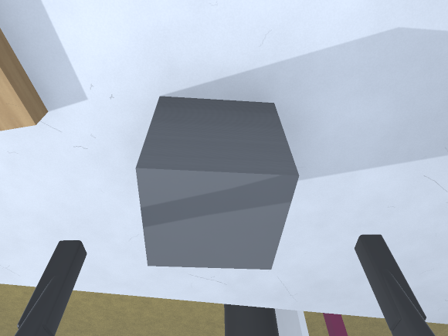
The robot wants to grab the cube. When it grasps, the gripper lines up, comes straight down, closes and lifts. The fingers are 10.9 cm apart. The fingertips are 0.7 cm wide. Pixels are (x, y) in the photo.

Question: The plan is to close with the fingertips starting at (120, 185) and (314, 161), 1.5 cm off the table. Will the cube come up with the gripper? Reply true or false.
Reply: true
